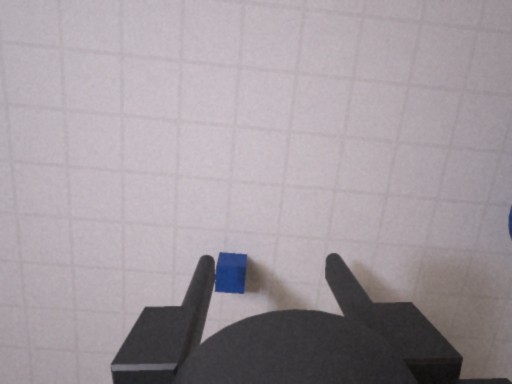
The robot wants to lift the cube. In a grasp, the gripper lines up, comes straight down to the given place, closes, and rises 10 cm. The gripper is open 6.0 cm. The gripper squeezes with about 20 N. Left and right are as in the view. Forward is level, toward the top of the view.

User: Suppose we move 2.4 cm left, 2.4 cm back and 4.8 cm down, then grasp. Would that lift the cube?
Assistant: Yes.

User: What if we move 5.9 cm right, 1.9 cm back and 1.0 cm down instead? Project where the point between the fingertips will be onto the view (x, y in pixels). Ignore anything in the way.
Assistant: (367, 289)

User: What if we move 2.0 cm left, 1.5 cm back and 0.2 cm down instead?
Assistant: (233, 290)

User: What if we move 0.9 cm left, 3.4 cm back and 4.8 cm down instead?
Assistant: (253, 278)
